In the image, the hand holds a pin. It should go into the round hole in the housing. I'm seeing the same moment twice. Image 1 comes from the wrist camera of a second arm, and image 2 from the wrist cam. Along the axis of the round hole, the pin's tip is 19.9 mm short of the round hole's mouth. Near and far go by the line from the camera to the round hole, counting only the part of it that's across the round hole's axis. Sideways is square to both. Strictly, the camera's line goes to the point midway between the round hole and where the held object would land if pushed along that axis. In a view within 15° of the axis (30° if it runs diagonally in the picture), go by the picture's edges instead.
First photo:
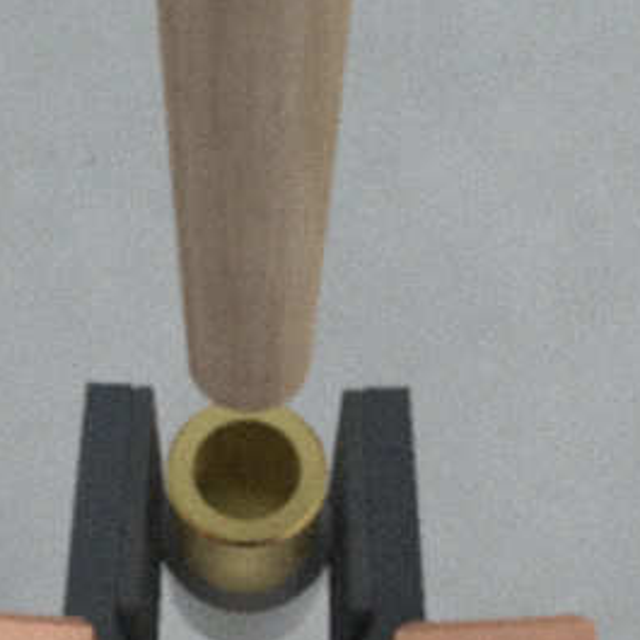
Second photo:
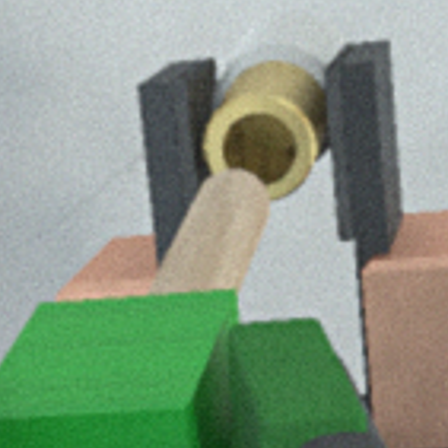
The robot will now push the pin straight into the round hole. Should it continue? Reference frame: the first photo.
Yes. It's lined up and straight, so slide it straight in.
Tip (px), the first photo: (249, 356)
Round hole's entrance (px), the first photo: (246, 469)
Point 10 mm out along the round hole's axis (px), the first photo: (247, 419)
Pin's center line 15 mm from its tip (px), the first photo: (251, 224)
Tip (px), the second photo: (233, 205)
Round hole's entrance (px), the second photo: (259, 149)
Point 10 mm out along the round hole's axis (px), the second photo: (246, 176)
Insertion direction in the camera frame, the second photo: [0.22, -0.43, 0.88]
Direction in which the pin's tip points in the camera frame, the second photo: [0.22, -0.43, 0.88]
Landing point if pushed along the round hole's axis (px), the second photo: (259, 148)
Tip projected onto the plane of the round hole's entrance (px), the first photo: (247, 468)
